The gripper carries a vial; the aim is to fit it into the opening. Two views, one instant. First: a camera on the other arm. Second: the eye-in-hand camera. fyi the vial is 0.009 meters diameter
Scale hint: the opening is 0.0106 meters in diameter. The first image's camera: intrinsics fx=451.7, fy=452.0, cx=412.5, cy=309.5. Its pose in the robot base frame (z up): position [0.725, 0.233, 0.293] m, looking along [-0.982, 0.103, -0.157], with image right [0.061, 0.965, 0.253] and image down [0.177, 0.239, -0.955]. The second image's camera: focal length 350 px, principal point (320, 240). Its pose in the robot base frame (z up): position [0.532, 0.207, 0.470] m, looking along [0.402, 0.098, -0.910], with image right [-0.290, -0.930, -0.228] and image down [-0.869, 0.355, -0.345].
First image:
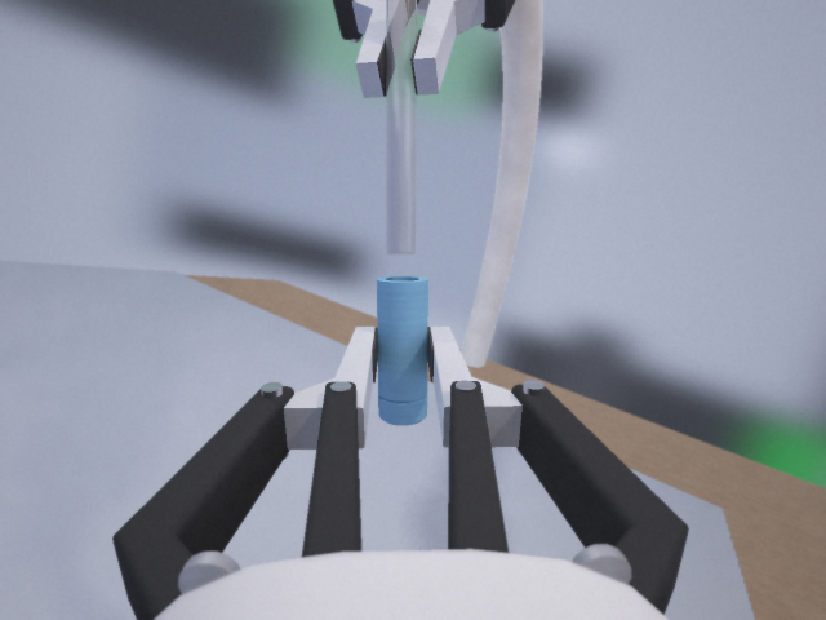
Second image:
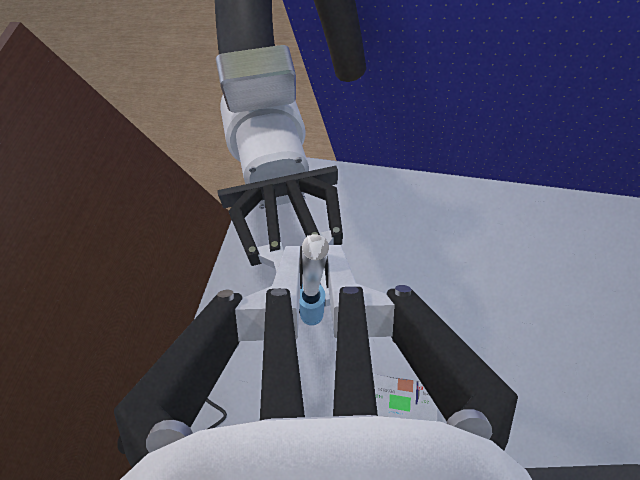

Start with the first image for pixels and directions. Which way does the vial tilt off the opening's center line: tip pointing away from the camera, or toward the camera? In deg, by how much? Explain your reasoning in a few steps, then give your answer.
Tip at (401, 255)
50 mm back along its center line: (401, 86)
If it were straight, that would be at (400, 76)
The difference has a component of 7.5 px away from the camera
At about 1.07 px/mm, that's 7.5 / 1.07 = 7.0 mm
Its back end leans asin(7.0 / 50) = 8° that way, so its tip points toward the camera
So: Toward, 8°
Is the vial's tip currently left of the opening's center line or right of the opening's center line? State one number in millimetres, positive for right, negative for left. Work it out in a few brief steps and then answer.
Tip at (401, 255), opening at (402, 279)
Gap along the axis ≈ 7.5 mm
Pushed straight in, it lands at (401, 279)
Its miss has a component of 1.3 px left
Scale that way ≈ 3.25 px/mm
Offset = 1.3 / 3.25 = 0.4 mm
So: -0.4
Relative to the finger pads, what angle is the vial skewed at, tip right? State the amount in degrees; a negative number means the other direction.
+2
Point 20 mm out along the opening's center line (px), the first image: (402, 212)
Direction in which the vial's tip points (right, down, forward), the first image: [0.00, 1.00, 0.05]
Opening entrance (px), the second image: (311, 294)
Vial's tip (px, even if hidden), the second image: (311, 288)
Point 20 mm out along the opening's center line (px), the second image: (310, 283)
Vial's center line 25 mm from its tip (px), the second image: (312, 279)
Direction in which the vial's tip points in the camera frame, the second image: [-0.04, 0.30, 0.95]
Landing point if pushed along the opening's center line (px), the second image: (311, 292)
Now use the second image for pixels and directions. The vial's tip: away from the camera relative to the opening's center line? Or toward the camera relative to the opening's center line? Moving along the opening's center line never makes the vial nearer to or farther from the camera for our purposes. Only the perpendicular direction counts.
Away
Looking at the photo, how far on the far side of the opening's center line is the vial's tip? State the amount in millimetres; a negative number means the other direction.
+1.5
